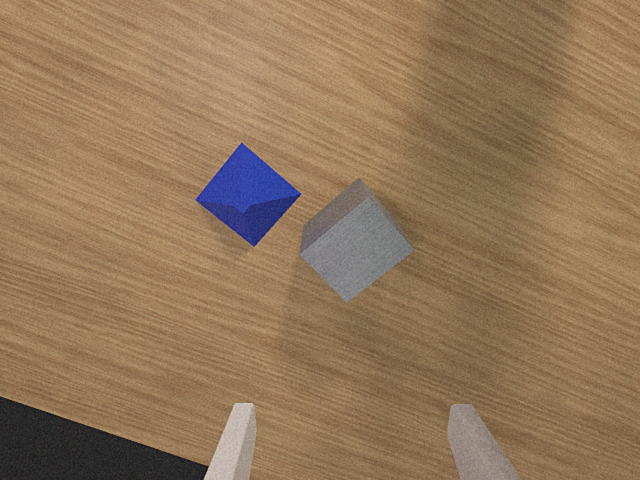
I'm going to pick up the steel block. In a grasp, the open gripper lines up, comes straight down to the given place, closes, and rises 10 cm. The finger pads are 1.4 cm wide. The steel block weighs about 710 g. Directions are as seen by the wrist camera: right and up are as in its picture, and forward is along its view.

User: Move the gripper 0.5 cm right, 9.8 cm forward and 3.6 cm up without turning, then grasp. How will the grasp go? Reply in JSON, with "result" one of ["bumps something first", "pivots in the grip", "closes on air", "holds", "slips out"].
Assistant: {"result": "slips out"}

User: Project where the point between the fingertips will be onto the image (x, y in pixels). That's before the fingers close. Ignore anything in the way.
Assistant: (347, 281)

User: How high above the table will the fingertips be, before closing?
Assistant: 3.4 cm

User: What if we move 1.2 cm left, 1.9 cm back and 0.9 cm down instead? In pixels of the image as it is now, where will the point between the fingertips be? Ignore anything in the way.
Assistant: (317, 477)

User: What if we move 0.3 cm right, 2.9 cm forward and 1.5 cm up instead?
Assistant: (354, 351)

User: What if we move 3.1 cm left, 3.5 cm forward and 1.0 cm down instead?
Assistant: (272, 404)
